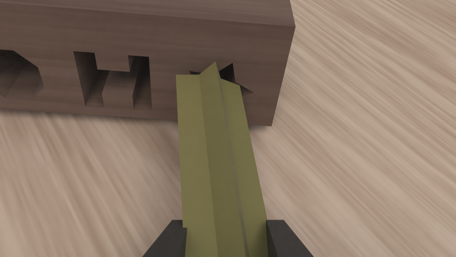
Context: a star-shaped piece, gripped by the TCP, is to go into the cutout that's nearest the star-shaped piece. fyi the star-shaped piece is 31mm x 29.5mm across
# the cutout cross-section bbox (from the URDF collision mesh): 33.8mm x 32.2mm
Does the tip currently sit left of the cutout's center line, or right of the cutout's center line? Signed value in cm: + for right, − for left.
-0.60

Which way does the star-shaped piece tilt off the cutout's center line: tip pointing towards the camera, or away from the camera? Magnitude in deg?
Towards, 2 degrees

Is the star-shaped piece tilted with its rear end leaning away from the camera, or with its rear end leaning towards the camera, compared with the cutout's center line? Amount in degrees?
Away, 2 degrees

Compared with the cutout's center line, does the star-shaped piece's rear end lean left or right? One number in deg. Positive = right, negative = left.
+7

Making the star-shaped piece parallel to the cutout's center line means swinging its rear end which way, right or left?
Left

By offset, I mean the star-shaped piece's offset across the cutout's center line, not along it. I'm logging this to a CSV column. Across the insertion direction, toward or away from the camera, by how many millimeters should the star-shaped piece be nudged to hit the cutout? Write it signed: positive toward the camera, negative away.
-3.8

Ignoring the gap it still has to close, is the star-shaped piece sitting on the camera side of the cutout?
Yes

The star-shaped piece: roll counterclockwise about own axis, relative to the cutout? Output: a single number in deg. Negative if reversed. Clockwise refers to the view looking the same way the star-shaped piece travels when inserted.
+5

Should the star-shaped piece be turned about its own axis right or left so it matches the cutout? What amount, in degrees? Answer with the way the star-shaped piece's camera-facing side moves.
Right, 5 degrees

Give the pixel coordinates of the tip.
[205, 88]

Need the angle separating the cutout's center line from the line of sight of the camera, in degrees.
40 degrees

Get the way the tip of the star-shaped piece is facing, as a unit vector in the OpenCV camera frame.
[-0.12, -0.74, 0.67]

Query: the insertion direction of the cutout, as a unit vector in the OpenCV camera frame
[0.00, -0.72, 0.70]

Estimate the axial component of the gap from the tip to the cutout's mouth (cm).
0.35 cm

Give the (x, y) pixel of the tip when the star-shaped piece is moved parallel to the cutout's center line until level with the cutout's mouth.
[205, 83]
